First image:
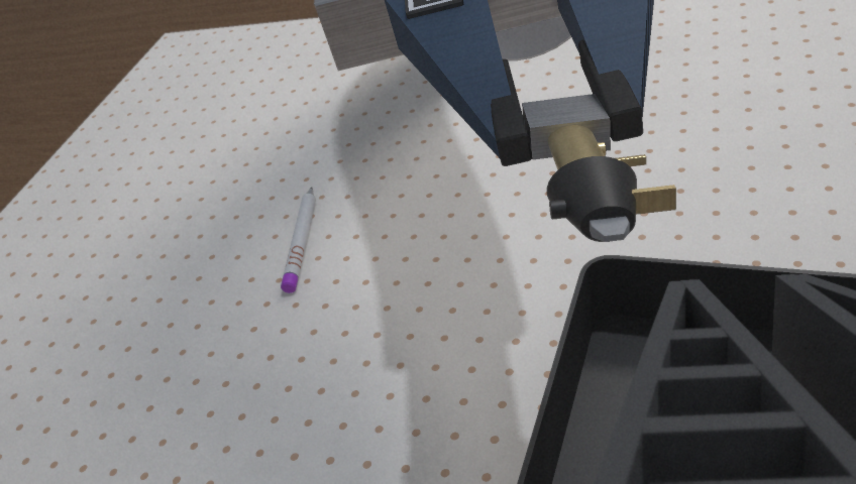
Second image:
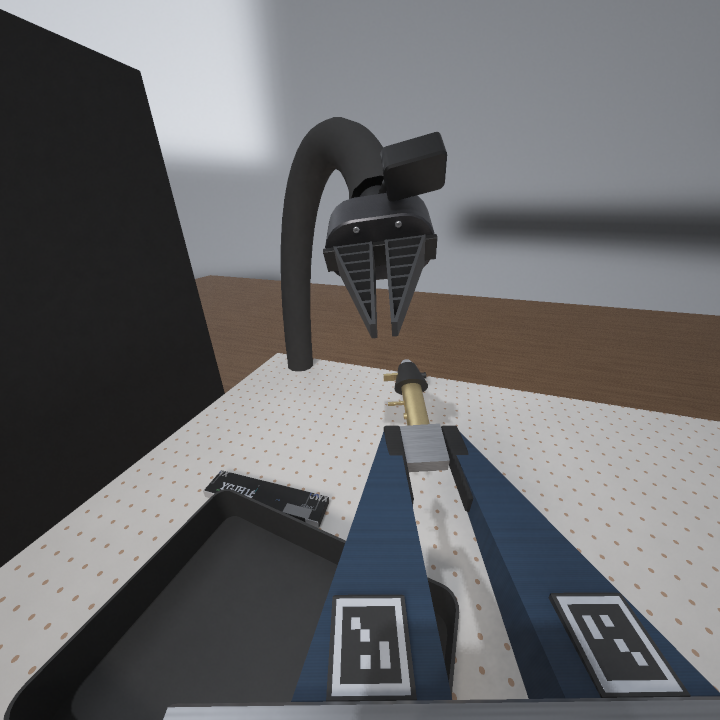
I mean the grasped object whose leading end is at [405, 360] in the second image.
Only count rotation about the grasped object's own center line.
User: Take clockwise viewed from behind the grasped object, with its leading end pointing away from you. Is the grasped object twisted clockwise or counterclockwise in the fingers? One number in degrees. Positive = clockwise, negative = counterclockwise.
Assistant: -6
